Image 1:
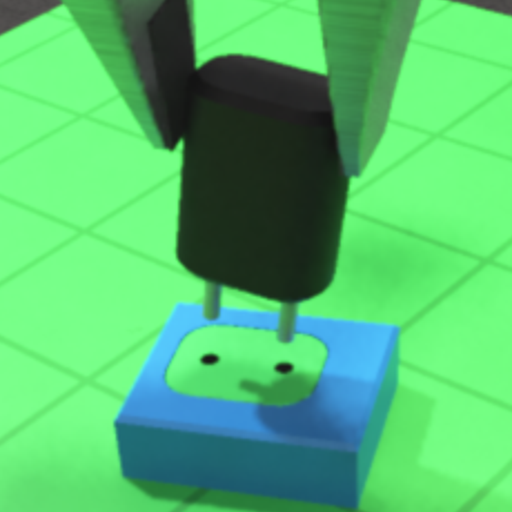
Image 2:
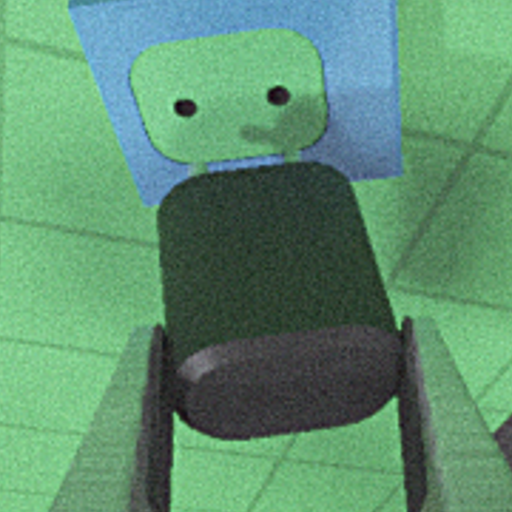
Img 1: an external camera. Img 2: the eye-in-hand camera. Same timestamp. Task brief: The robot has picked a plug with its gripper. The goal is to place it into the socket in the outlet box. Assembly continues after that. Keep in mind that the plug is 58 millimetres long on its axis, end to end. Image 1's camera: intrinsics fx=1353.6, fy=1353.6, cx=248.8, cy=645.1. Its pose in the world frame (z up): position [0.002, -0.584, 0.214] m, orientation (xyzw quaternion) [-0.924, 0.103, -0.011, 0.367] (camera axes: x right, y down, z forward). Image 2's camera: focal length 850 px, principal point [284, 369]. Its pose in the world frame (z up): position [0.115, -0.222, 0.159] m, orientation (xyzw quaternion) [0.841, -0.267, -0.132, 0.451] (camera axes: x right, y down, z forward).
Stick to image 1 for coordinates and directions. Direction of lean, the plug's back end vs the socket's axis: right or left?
Right
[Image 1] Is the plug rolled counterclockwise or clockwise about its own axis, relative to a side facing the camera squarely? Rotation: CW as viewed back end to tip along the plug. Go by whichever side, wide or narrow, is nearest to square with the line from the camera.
Clockwise
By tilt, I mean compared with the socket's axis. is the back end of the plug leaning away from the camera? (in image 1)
yes
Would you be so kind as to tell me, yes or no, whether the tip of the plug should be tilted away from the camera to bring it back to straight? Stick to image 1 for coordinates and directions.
Yes
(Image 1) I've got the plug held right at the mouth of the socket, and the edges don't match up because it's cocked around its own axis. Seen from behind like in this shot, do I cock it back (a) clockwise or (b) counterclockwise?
b
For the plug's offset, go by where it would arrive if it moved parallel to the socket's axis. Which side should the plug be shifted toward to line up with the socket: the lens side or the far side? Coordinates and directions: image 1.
the far side
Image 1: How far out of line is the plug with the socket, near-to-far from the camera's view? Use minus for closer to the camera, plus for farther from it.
-5 mm
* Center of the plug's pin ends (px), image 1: [247, 328]
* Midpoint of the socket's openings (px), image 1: [246, 363]
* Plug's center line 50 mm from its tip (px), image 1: [271, 121]
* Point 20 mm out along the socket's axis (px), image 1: [241, 292]
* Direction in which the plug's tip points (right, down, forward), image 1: [-0.10, 0.71, 0.70]
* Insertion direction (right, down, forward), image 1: [0.06, 0.68, 0.73]
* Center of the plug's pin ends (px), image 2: [246, 163]
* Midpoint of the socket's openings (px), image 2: [231, 101]
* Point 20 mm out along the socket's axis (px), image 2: [229, 171]
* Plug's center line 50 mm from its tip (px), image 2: [284, 354]
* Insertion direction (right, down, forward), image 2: [-0.02, -0.83, 0.56]
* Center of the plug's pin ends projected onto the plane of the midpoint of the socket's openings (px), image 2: [246, 118]
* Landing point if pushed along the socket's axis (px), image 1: [250, 375]
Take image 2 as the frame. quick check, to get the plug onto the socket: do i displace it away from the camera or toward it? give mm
toward the camera, 4 mm
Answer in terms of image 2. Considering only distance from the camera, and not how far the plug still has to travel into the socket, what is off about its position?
It is too far from the camera
